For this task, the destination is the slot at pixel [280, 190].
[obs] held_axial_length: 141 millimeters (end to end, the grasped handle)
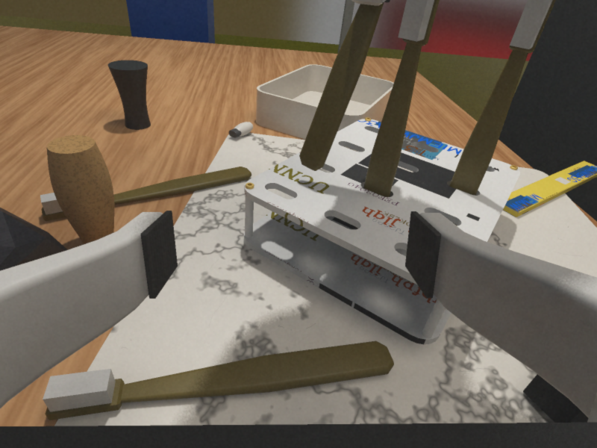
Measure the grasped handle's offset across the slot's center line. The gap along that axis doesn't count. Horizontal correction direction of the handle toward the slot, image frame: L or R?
L

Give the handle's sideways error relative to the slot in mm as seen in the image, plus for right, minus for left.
+14.5 mm

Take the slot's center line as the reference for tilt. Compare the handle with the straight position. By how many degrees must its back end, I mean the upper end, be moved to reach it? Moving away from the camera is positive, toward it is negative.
-16°

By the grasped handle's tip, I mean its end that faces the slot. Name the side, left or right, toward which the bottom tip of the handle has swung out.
left

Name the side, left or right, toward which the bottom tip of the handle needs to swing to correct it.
right

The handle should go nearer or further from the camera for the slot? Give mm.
Nearer, 11.8 mm.

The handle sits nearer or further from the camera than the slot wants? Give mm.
Further, 11.8 mm.
